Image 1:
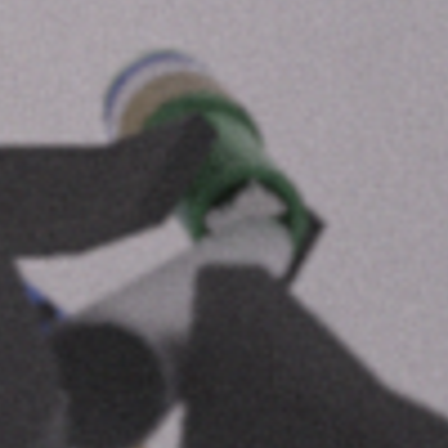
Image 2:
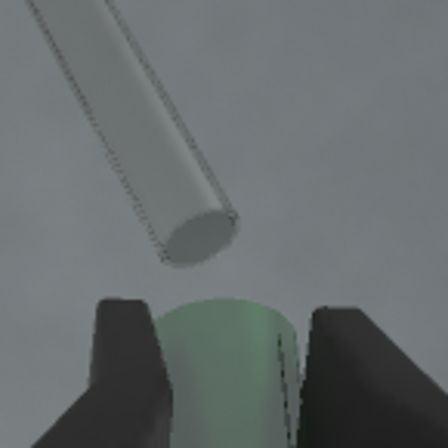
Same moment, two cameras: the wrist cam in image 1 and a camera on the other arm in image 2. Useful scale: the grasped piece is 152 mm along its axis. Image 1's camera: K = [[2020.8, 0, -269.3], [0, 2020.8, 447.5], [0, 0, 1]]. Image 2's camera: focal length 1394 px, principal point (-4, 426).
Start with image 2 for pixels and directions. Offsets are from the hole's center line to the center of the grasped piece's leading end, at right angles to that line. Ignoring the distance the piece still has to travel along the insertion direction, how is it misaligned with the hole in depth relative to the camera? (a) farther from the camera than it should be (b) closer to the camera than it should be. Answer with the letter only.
b
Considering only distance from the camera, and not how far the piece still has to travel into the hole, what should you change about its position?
Move it farther from the camera
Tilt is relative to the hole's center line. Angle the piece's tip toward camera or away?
toward
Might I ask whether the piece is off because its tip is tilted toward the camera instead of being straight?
No
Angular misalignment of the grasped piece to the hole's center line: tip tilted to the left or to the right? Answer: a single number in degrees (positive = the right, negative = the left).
21
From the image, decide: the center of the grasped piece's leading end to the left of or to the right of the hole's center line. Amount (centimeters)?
0.12 cm left
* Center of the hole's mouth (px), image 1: (248, 221)
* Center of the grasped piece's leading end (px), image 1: (254, 251)
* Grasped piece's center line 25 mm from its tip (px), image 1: (241, 262)
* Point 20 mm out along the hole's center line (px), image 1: (280, 264)
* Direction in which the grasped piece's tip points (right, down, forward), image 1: [0.31, -0.15, 0.94]
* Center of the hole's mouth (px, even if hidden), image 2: (217, 346)
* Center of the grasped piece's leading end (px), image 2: (199, 238)
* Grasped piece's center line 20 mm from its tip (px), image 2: (129, 112)
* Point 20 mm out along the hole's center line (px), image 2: (208, 202)
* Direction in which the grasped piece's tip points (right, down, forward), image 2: [0.33, 0.80, -0.50]
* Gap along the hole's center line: 1.34 cm
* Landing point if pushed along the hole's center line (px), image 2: (206, 338)
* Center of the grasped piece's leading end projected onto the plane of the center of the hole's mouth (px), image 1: (233, 223)
